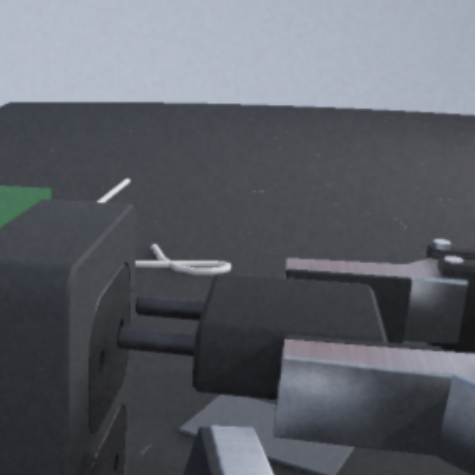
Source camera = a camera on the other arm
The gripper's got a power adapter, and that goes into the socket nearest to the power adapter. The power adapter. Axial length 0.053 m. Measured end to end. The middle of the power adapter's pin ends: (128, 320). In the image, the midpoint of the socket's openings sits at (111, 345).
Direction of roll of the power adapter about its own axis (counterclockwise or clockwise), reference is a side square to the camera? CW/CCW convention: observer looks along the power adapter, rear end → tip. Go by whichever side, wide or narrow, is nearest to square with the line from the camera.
counterclockwise

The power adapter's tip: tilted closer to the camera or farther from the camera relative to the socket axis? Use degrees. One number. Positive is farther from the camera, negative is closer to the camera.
0

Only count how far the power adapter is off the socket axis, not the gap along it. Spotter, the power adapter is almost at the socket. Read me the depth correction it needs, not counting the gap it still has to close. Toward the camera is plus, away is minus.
-4.4 mm

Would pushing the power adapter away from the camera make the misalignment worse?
No

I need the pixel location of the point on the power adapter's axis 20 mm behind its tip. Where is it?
(220, 329)

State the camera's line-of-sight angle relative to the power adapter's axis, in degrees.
79

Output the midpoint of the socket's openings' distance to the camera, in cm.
16.8 cm

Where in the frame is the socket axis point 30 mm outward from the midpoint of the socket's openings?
(246, 359)

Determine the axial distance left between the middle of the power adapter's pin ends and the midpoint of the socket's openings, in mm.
3.9

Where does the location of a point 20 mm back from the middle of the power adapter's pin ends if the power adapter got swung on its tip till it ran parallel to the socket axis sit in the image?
(220, 329)

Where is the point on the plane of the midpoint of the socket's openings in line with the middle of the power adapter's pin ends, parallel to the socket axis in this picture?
(110, 318)
